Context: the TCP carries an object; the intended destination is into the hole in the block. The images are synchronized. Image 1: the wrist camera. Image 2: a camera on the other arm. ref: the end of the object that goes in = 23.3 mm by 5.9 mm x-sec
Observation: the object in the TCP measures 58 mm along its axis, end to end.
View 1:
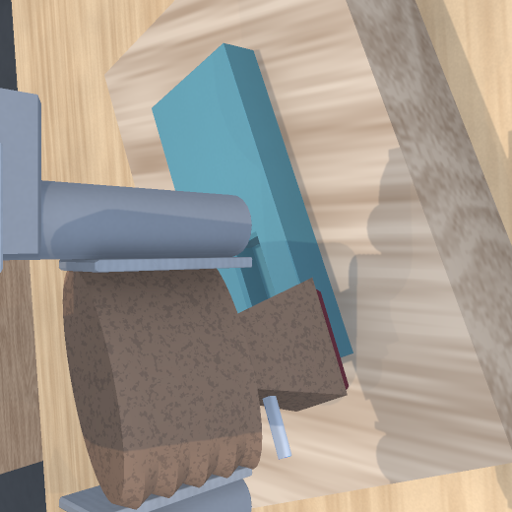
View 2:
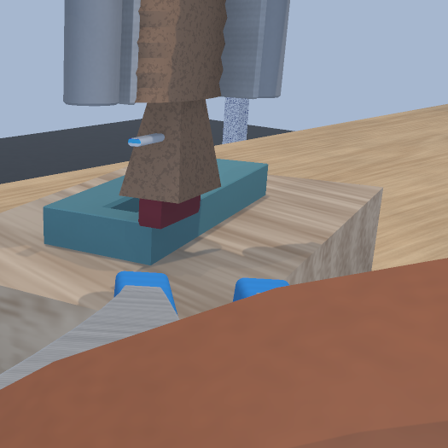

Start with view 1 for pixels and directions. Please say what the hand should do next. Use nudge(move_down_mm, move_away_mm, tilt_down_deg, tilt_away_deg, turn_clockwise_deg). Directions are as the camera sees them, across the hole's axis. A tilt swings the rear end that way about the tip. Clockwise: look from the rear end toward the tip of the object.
nudge(-14.7, 19.5, 3, -1, 1)
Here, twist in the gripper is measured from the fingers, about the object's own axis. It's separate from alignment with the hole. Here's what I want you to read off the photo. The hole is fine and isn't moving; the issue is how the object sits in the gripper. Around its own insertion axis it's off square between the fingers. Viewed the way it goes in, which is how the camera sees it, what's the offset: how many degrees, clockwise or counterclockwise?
22 degrees counterclockwise
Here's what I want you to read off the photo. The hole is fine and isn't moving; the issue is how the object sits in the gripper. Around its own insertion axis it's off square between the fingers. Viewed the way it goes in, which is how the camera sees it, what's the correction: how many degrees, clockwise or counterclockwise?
22 degrees clockwise
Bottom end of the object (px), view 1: (325, 341)
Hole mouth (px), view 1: (258, 292)
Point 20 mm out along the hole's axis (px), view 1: (195, 301)
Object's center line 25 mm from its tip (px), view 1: (243, 355)
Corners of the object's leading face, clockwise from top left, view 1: (304, 299), (320, 291), (349, 386), (331, 392)
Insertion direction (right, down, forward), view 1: [0.65, -0.05, 0.76]
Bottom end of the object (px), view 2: (170, 218)
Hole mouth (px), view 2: (143, 198)
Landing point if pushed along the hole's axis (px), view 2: (170, 221)
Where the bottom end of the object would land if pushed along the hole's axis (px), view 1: (328, 341)
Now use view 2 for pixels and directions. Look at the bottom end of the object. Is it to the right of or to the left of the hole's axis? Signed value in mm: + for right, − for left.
7.1
